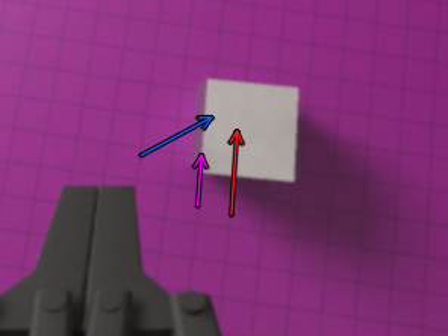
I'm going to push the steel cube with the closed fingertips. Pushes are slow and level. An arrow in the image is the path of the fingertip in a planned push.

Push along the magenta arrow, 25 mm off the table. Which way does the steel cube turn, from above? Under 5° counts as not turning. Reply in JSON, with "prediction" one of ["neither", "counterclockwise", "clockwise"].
{"prediction": "clockwise"}
